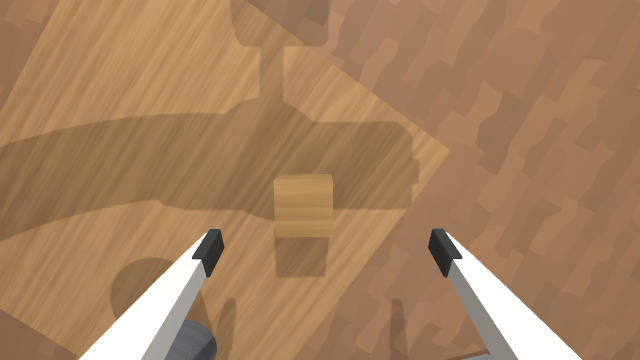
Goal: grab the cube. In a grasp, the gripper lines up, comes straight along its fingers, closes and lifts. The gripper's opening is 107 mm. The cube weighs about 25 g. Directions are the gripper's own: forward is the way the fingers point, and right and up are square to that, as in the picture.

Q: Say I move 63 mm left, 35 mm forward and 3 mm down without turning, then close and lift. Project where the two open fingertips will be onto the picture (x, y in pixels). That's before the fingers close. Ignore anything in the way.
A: (146, 207) and (310, 206)

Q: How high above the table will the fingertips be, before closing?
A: 21 mm

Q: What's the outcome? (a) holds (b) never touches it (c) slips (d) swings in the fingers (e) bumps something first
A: e
